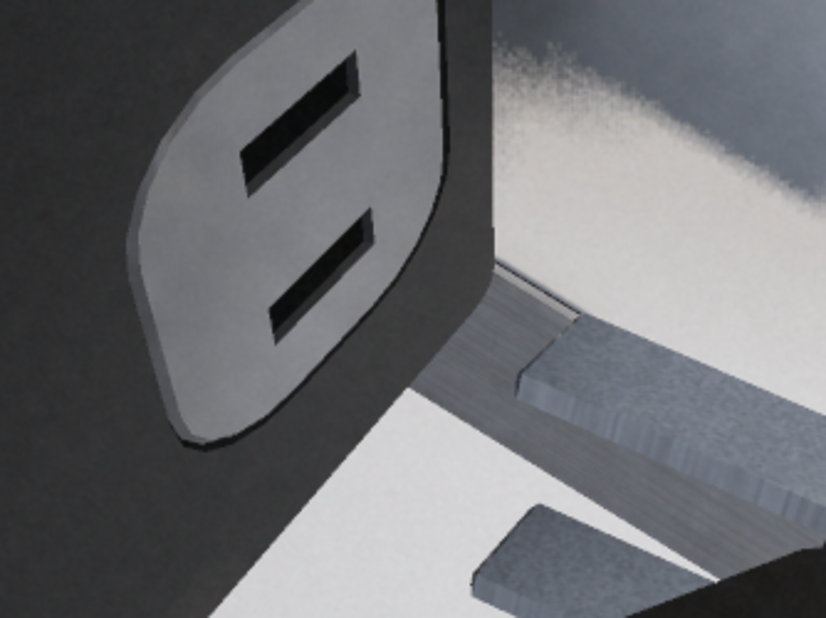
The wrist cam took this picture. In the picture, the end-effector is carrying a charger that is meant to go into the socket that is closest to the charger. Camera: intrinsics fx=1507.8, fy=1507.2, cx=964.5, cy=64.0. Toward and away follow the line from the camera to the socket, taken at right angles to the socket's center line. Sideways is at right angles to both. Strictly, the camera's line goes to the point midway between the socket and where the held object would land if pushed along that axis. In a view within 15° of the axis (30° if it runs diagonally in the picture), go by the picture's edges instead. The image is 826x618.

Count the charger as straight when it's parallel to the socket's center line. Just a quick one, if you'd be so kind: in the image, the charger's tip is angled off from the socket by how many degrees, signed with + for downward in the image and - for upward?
+3°
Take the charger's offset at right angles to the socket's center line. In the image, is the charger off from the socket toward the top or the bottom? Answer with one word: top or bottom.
bottom
